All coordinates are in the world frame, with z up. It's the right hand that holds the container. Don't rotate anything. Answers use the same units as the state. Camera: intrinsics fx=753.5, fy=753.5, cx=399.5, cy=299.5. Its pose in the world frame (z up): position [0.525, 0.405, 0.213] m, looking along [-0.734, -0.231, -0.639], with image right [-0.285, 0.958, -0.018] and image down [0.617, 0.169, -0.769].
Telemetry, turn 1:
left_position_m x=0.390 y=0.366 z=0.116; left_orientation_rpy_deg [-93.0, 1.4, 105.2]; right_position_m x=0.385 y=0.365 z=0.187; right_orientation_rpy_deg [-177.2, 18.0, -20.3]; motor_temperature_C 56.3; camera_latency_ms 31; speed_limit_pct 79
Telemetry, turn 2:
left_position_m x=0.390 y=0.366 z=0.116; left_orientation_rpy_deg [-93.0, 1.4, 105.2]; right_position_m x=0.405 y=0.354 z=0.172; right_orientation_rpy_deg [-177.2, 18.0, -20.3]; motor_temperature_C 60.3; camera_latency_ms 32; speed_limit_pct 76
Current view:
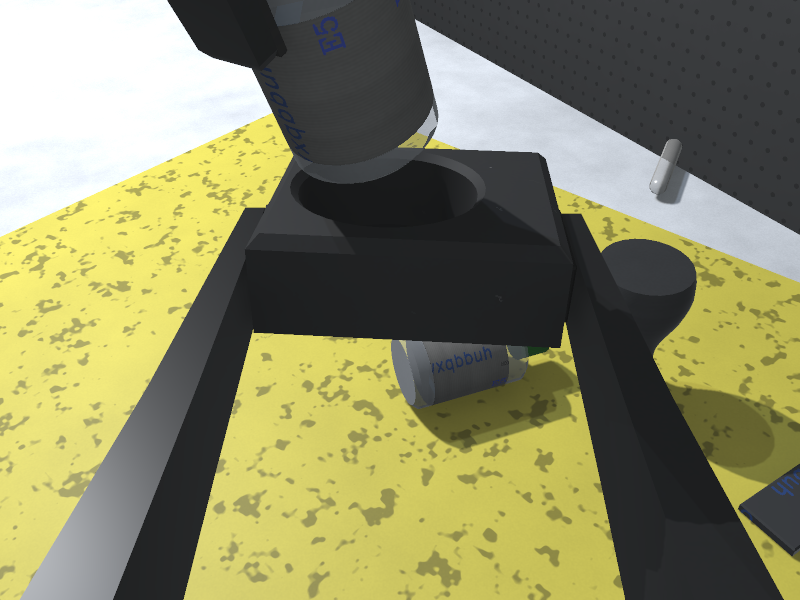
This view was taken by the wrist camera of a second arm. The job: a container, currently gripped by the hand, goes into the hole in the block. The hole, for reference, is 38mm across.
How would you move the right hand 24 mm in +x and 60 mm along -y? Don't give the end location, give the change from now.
x=0.024 y=-0.060 z=0.000
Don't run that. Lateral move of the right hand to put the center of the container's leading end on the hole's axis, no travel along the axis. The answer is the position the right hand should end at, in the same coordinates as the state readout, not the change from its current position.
x=0.401 y=0.357 z=0.171
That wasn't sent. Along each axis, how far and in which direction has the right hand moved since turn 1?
x=0.020 y=-0.011 z=-0.015
